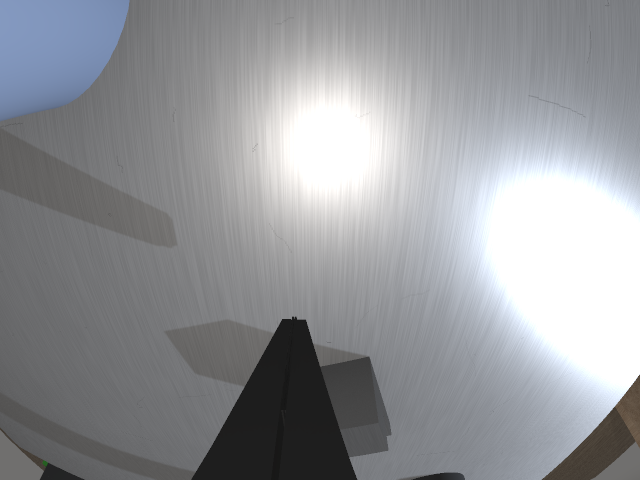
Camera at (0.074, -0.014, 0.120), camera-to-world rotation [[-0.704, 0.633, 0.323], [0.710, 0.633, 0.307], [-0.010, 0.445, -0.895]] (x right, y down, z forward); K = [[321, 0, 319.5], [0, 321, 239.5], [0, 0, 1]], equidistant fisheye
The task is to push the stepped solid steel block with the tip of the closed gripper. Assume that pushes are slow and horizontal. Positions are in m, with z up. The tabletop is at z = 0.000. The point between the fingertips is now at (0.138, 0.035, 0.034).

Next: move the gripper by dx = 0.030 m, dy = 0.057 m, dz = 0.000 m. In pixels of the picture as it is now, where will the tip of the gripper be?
(340, 420)

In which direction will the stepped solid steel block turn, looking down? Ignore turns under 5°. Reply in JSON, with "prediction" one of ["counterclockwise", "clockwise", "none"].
{"prediction": "none"}

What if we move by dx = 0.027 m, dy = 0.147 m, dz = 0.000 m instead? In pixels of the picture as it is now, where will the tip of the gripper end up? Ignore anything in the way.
(436, 459)
